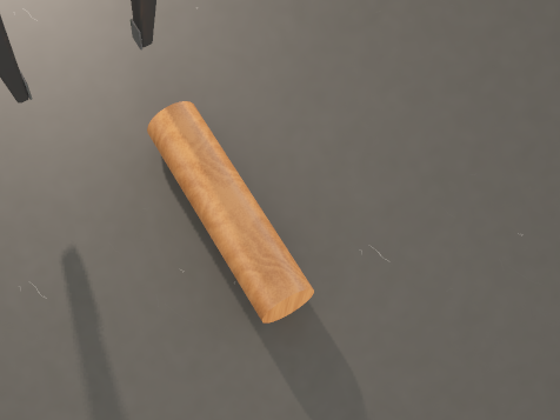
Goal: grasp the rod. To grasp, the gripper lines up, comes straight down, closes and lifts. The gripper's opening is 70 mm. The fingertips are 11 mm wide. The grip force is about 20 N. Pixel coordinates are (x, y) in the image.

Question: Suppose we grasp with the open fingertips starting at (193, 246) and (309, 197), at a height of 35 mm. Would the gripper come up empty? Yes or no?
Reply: Yes
